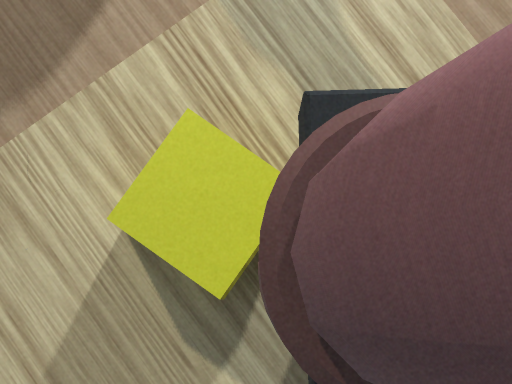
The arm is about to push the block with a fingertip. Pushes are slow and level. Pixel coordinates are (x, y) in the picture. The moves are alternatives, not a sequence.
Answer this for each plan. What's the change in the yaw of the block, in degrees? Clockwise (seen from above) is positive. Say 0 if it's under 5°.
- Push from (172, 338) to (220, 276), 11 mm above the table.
-17
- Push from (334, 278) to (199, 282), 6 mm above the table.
31
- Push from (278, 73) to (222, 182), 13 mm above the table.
0
